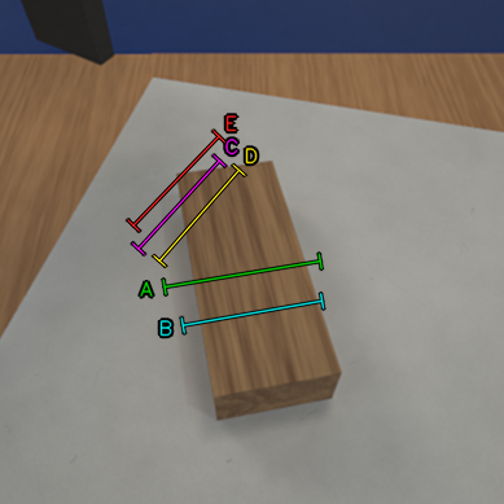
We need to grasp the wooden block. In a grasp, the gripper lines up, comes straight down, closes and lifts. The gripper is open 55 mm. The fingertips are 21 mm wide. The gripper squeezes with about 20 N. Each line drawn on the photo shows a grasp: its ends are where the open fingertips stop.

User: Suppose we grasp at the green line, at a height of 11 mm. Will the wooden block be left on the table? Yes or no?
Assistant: No
